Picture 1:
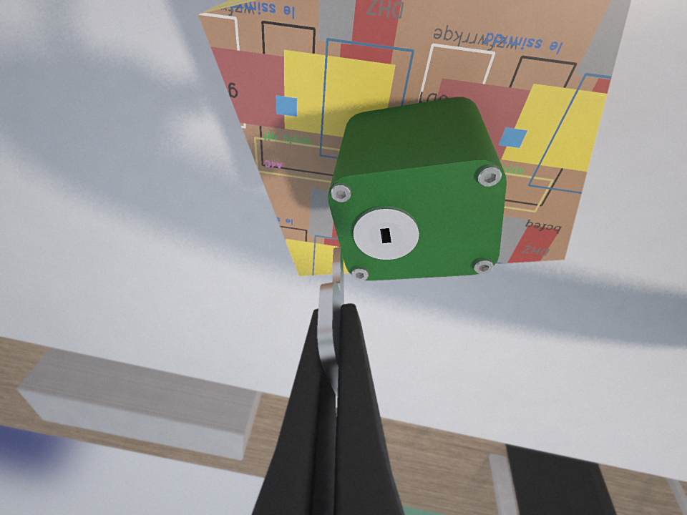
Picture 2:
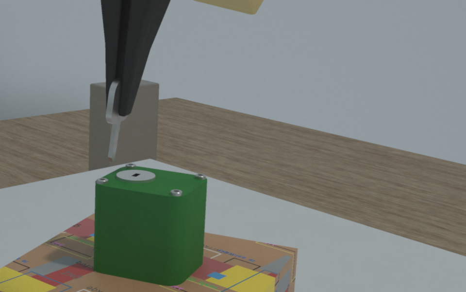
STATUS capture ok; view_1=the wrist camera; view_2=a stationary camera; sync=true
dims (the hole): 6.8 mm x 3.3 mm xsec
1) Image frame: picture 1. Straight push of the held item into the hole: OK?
No. Tilt the held item's back end 7° left, pivoting on its tip. Move the held item 17 mm right and 4 mm toward the camera. Then push it straight in.
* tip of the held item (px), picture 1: (337, 249)
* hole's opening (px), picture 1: (385, 235)
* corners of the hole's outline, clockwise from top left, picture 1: (379, 228), (389, 227), (391, 242), (382, 243)
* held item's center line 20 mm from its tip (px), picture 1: (337, 290)
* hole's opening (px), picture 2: (135, 175)
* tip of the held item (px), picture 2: (111, 161)
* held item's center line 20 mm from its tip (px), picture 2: (115, 129)
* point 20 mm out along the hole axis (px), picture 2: (137, 142)
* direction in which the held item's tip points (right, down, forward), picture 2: [-0.17, 0.94, 0.28]
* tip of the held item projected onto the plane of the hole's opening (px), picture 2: (111, 170)
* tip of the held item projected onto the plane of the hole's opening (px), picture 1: (339, 238)
